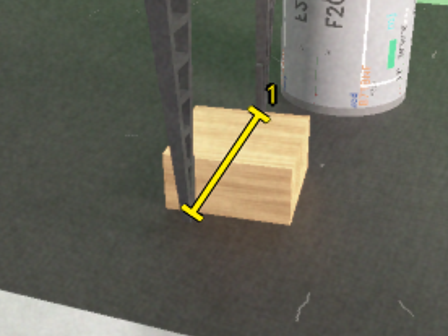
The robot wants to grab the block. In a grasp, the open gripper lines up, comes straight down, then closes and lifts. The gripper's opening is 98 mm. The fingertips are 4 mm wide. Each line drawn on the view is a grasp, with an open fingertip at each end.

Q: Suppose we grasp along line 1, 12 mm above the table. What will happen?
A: It's held firmly, and lifts cleanly.
